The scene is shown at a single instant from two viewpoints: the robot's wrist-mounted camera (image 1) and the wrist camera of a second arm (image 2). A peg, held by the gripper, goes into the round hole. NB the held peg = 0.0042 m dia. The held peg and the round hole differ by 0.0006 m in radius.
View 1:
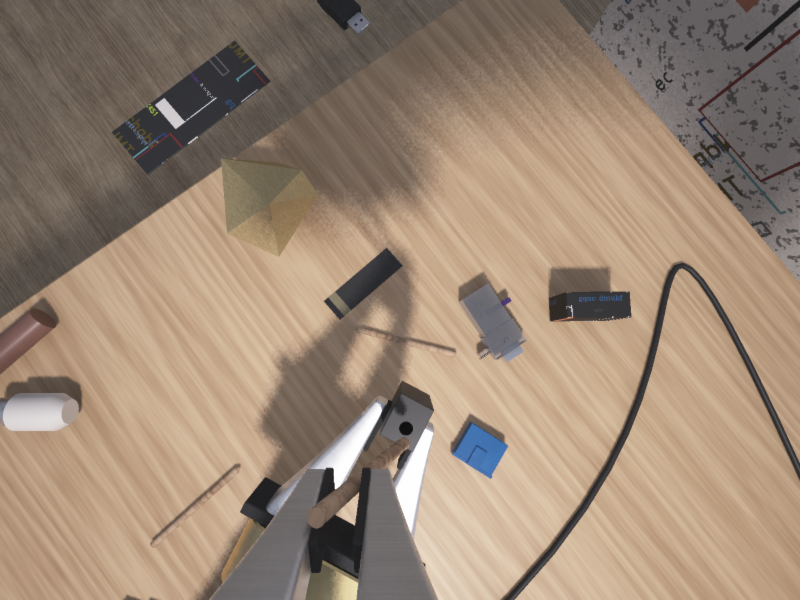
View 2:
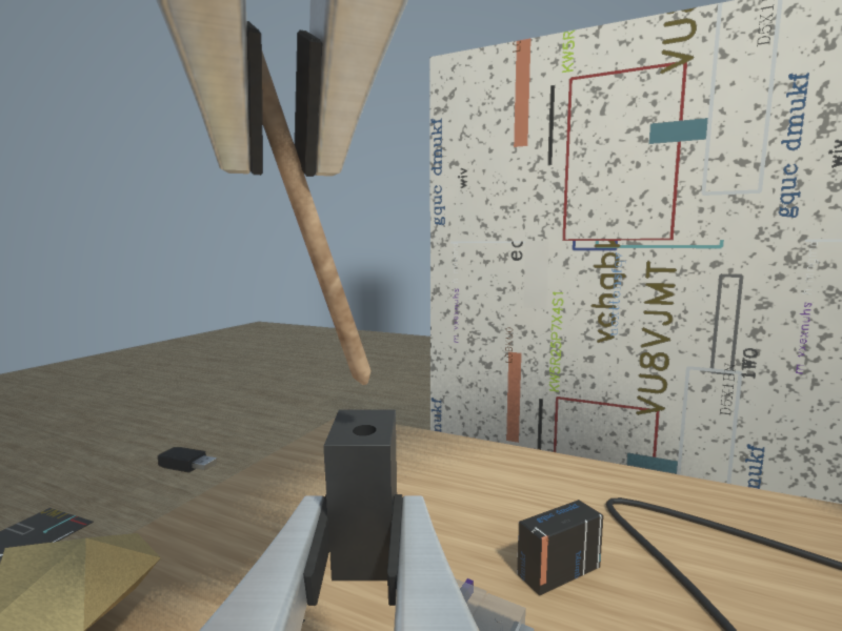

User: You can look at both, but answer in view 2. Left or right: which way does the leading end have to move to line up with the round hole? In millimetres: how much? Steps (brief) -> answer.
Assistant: Leading end at [365, 383], round hole at [364, 430]
Gap along the axis ≈ 12.1 mm
Pushed straight in, it lands at [366, 433]
Its miss has a component of 2.2 px right
Scale that way ≈ 4.42 px/mm
Offset = 2.2 / 4.42 = 0.5 mm
Answer: Left, 0.5 mm
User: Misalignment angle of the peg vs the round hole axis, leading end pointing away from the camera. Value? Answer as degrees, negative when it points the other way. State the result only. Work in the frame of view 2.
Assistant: +3
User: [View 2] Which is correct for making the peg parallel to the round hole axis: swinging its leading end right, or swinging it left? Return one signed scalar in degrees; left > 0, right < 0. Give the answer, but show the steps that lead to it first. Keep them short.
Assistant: Leading end at [365, 383]
50 mm back along its center line: [284, 151]
If it were straight, that would be at [357, 143]
The difference has a component of 72.0 px left
At about 5.37 px/mm, that's 72.0 / 5.37 = 13.4 mm
Its back end leans asin(13.4 / 50) = 16° that way, so its leading end points right
Answer: +16
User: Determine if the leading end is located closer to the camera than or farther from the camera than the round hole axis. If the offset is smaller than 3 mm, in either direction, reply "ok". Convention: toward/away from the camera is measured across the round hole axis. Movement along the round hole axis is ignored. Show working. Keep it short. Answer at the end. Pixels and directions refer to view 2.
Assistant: View 2: leading end at [365, 383], round hole at [364, 430]
View 1: leading end at [405, 441], round hole at [406, 428]
Let g be the gap along the axis, d the offset away from view 2's camera, and s the offset to the right in view 2
s ≈ 0.5 mm
In view 2 it looks 10.0 mm out along the axis: 0.89 g + 0.46 d = 10.0
In view 1 it looks 4.5 mm out along the axis: 0.24 g - 0.92 d + 0.32 s = 4.5
Solving: g = 12.0 mm, d = -1.6 mm
Answer: ok
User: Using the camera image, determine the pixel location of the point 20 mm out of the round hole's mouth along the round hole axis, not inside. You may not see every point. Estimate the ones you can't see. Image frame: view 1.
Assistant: [406, 443]
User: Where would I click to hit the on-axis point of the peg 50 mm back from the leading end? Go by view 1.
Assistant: [351, 487]
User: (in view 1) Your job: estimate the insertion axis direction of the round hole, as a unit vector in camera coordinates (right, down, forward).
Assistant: [0.01, 0.04, 1.00]
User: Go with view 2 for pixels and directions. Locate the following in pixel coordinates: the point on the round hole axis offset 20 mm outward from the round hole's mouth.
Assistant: [361, 347]
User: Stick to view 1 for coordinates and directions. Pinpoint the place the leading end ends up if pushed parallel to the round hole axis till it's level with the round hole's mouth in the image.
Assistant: [405, 432]
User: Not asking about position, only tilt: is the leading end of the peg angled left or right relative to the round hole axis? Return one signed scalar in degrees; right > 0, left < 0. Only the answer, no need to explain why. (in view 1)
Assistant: +16
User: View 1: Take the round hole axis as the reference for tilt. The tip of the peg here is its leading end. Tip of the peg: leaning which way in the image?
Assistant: Right
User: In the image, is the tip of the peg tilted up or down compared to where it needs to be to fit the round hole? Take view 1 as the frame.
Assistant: down
